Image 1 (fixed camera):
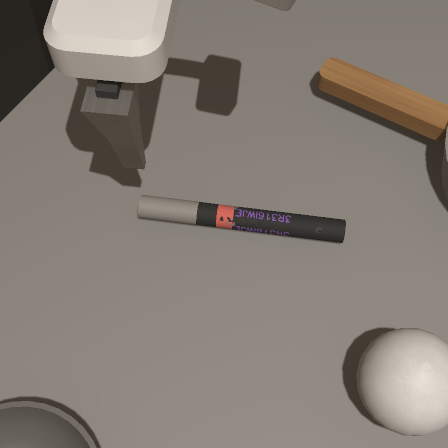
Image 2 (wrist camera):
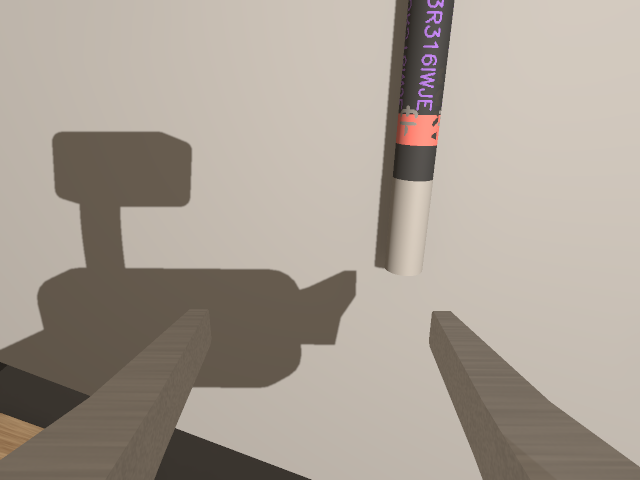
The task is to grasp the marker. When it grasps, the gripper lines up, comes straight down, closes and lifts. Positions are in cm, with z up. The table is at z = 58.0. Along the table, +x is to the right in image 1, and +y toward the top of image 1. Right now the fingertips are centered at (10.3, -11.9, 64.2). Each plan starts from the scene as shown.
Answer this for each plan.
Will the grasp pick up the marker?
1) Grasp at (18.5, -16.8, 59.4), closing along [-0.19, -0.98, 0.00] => No.
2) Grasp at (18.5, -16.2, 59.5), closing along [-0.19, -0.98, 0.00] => No.
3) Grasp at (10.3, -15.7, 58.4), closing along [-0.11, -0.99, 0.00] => Yes.
